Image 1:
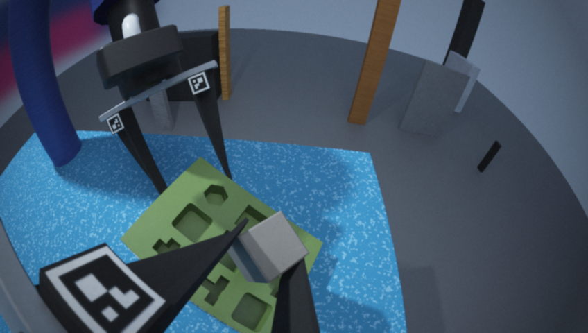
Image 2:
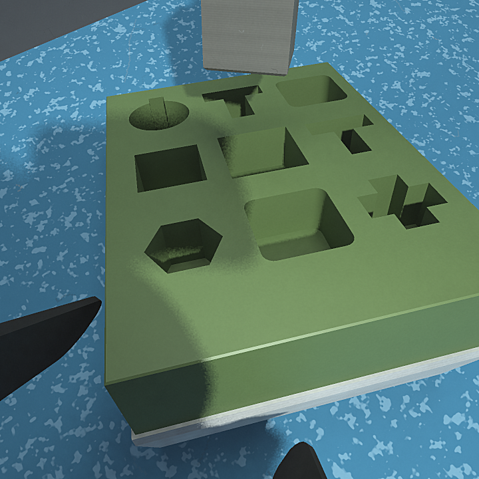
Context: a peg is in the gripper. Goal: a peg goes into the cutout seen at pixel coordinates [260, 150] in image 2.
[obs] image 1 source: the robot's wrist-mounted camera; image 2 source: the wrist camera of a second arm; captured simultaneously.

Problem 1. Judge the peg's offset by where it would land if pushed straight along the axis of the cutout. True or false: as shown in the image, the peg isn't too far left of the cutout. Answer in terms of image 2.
False

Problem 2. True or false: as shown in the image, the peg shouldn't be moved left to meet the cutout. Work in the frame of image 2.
True

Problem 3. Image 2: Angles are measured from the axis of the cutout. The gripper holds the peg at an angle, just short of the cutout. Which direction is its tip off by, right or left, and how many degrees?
Left, 5 degrees

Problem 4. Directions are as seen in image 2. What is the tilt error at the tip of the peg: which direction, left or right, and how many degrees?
Left, 5°

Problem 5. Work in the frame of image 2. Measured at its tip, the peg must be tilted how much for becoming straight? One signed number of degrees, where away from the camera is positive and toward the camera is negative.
+5°

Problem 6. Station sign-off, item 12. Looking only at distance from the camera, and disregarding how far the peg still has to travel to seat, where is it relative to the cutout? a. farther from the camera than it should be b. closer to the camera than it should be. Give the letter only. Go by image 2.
a

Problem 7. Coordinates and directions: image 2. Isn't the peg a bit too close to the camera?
No
